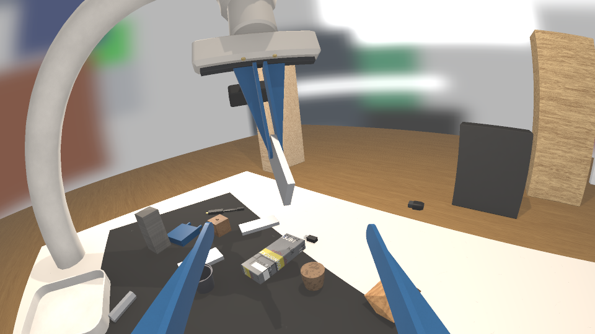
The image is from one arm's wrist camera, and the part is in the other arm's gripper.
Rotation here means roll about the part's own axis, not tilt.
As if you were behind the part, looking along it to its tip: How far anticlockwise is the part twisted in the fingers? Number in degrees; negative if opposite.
+7
